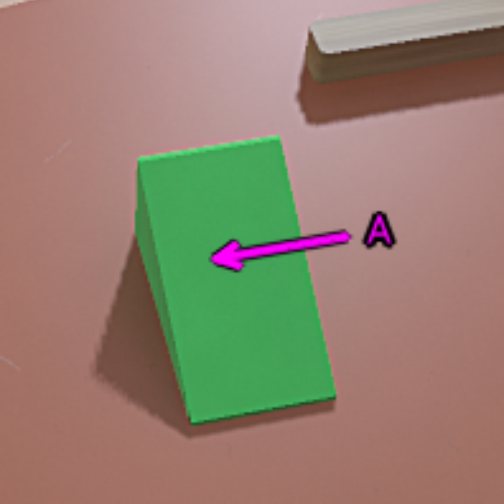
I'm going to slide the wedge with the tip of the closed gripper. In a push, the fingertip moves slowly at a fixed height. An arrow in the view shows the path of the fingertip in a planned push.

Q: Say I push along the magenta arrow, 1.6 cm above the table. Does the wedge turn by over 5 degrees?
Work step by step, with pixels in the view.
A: The push goes from [345, 236] to [216, 258].
In the view, it goes mostly left.
The center of mass is at [224, 261].
The push's line passes through the center of mass.
Pushing left, through the center of mass, slides it with almost no turn.
Answer: No.
